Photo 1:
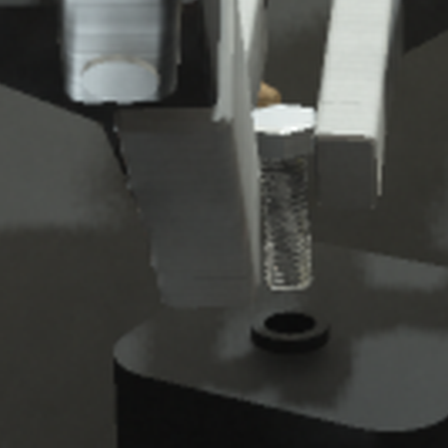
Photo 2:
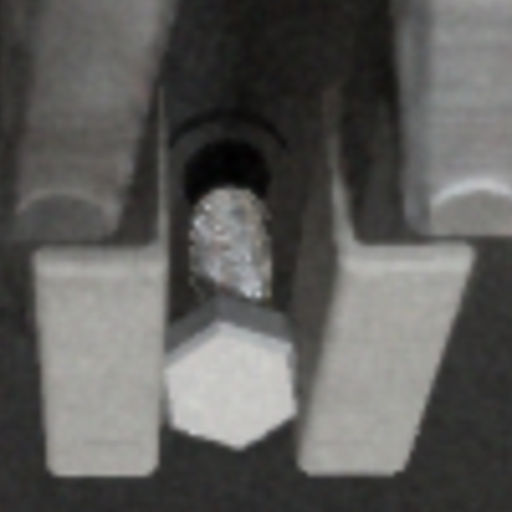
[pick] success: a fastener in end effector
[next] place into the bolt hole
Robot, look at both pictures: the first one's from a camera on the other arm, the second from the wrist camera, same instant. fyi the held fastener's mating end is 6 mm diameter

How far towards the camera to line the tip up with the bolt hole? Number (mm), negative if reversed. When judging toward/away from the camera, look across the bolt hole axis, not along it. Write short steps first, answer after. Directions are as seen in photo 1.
Photo 1: tip at (289, 283), bolt hole at (289, 323)
Photo 2: tip at (230, 219), bolt hole at (226, 179)
Let g be the gap along the axis, d the offset away from photo 1's camera, and s the offset to the right in photo 1
s ≈ -0.1 mm
In photo 1 it looks 5.1 mm out along the axis: 0.91 g + 0.42 d = 5.1
In photo 2 it looks 3.1 mm out along the axis: 0.49 g - 0.87 d + 0.01 s = 3.1
Solving: g = 5.8 mm, d = -0.3 mm
Final answer: -0.3

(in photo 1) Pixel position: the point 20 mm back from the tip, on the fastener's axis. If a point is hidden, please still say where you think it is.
(281, 135)

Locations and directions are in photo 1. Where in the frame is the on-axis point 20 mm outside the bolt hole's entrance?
(291, 178)

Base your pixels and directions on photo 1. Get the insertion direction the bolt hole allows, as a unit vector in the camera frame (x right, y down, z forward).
[-0.03, 0.91, 0.42]

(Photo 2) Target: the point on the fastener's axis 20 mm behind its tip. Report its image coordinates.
(230, 370)

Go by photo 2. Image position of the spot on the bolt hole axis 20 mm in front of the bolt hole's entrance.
(242, 319)

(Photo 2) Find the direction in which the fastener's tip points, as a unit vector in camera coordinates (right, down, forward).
[0.05, -0.63, 0.78]

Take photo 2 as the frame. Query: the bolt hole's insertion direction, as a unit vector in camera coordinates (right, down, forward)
[-0.01, -0.62, 0.78]

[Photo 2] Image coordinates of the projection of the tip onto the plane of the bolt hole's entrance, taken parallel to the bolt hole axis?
(225, 182)

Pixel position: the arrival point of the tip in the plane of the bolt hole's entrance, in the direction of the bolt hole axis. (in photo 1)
(289, 324)
